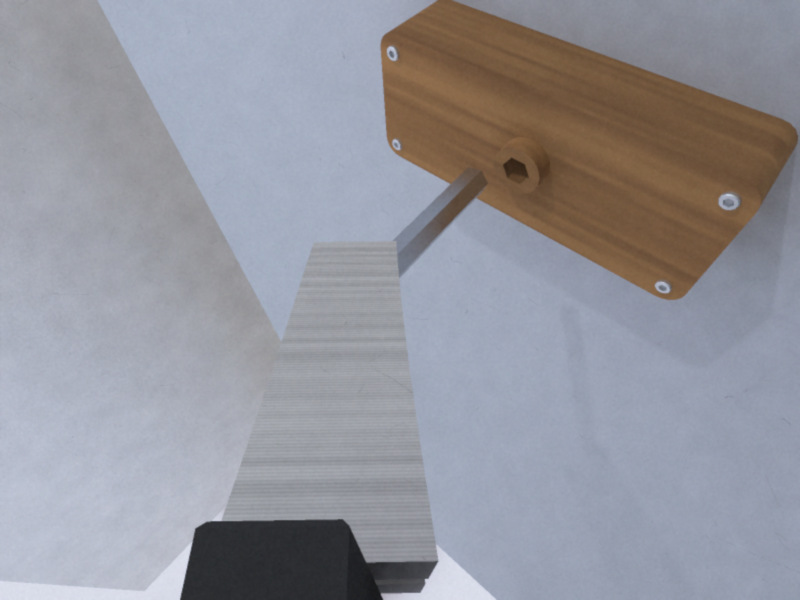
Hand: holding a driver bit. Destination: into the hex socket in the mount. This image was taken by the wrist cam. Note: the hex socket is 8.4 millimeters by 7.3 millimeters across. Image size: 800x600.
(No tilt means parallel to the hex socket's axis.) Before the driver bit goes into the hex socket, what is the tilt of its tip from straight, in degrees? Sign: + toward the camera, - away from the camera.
-6°
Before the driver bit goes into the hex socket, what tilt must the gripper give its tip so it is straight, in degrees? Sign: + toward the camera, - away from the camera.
+6°
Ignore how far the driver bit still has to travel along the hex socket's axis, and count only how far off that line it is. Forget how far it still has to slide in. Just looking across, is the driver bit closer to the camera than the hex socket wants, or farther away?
farther away
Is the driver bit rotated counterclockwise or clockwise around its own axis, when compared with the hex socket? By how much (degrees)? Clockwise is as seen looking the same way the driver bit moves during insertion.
11° counterclockwise
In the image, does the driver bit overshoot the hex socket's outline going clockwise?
No.
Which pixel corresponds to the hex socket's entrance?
(515, 171)
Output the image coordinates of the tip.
(476, 178)
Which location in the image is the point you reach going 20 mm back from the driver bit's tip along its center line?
(434, 220)
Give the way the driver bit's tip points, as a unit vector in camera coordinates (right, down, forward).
[0.60, -0.64, 0.48]
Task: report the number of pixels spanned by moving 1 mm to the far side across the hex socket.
2.7
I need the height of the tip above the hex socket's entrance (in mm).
9.1
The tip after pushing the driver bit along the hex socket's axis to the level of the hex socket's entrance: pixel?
(495, 161)
